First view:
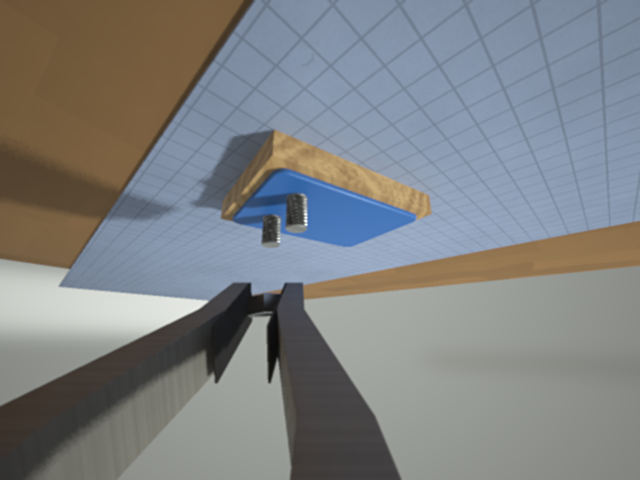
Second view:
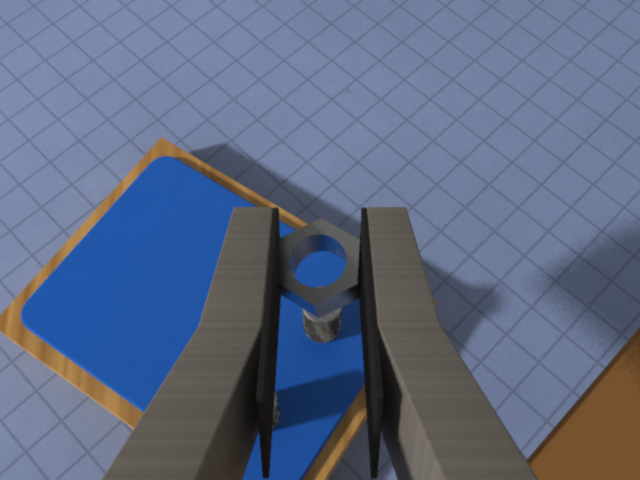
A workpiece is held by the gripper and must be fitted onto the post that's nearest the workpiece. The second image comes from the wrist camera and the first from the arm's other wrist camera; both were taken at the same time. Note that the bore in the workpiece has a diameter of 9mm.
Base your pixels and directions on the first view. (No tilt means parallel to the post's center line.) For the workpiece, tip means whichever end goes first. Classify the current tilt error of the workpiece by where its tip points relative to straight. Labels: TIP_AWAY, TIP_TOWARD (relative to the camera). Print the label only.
TIP_AWAY

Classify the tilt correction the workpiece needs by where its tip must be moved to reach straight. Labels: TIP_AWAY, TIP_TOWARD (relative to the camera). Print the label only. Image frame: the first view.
TIP_TOWARD

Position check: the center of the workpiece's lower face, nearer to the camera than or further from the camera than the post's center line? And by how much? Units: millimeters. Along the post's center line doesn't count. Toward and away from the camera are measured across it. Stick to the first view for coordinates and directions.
3.3 mm nearer

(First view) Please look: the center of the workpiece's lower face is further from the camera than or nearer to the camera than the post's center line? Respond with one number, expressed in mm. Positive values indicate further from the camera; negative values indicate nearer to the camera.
-3.3

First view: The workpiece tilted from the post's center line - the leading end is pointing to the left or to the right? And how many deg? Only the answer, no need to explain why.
6 degrees left

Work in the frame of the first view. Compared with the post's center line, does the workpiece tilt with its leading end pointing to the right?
no
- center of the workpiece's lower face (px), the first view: (265,296)
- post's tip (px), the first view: (270,245)
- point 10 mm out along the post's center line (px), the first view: (269,268)
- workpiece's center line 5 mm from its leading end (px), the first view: (266,309)
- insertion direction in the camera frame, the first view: [0.00, -0.94, 0.33]
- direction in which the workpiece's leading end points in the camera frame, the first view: [-0.11, -0.93, 0.36]
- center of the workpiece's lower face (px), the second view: (322,276)
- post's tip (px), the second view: (322,304)
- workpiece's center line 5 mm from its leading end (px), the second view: (319,264)
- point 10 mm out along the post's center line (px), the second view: (322,284)
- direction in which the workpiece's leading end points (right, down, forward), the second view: [0.11, 0.40, 0.91]
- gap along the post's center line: 21.8 mm
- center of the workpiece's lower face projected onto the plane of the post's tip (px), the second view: (322,320)
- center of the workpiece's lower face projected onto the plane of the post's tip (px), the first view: (269,243)
